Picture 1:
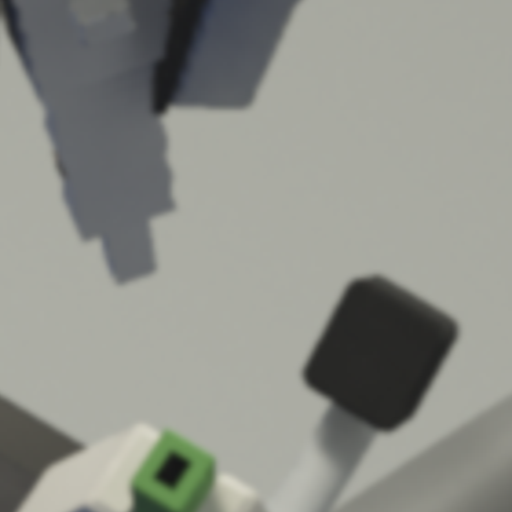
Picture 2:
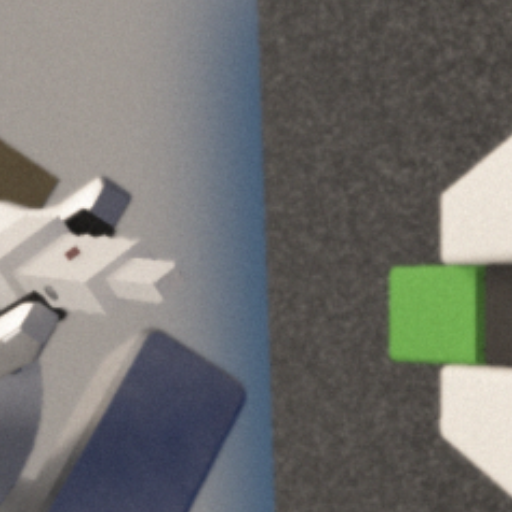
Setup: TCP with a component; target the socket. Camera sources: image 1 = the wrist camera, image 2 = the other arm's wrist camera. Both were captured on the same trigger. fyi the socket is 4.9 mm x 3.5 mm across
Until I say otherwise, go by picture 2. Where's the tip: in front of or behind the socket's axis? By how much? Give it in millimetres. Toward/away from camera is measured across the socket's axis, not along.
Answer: 0 mm

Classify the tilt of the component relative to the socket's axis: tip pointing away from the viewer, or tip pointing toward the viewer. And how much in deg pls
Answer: Away, 1°

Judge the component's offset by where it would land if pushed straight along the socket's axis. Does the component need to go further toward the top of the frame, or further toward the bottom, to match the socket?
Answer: Further toward the bottom

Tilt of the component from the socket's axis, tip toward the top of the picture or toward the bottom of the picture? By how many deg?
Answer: Down, 4°

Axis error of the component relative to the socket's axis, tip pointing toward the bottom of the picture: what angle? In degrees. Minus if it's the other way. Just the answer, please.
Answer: +4

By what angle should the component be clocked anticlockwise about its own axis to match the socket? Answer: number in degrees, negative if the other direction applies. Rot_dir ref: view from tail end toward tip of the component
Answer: +37

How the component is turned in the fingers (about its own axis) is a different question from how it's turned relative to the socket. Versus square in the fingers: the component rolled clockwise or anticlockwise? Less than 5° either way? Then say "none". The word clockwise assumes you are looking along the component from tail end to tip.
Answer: Anticlockwise

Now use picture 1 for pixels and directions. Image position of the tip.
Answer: [132, 270]

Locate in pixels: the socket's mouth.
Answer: [172, 470]

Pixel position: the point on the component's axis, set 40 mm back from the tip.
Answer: [82, 14]

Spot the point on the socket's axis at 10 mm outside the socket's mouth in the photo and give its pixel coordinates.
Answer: [171, 445]

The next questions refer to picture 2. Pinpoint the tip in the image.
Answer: [169, 282]

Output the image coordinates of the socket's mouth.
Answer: [434, 313]

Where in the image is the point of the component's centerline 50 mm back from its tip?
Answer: [14, 264]

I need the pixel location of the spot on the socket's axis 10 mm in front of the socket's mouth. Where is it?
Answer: [377, 313]

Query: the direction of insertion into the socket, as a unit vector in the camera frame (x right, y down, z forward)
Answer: [0.54, -0.02, -0.84]

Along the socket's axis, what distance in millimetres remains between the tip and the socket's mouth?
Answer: 57 mm

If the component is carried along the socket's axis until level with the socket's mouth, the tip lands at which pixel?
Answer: [435, 276]

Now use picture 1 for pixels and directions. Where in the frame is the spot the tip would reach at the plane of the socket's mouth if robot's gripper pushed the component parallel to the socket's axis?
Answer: [151, 457]

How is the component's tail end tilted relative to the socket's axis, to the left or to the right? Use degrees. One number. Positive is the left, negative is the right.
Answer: +2
